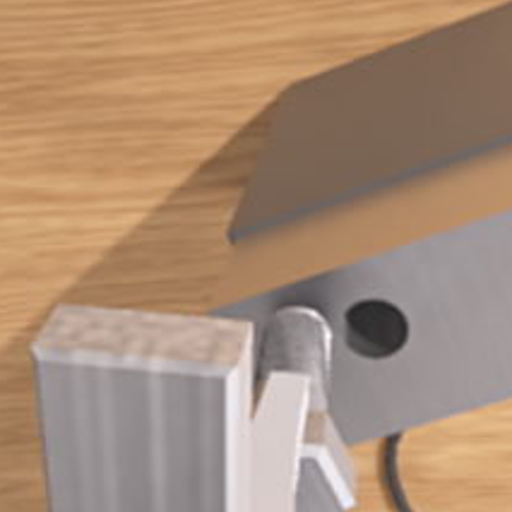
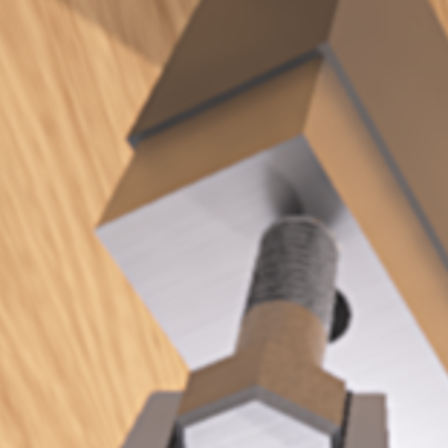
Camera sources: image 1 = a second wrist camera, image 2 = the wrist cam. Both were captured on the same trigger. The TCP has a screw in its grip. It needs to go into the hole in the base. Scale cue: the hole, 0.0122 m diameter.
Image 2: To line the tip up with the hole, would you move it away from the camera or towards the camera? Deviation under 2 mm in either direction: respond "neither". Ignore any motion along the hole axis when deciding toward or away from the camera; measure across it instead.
Away
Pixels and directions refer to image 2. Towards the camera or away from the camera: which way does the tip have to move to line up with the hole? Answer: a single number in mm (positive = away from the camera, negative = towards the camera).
12.7
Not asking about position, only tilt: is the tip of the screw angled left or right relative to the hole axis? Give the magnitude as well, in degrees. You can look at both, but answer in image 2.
1° left
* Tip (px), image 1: (296, 335)
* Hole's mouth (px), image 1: (374, 329)
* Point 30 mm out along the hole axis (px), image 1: (362, 425)
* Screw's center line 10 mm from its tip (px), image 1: (293, 366)
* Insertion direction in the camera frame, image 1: [0.04, -0.52, 0.86]
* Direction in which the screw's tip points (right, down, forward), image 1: [-0.03, -0.52, 0.85]
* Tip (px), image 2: (300, 249)
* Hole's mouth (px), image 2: (311, 313)
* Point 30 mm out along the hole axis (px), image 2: (288, 434)
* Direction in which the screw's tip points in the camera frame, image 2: [0.03, -0.57, 0.82]
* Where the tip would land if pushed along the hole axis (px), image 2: (303, 236)
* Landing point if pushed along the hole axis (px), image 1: (299, 324)
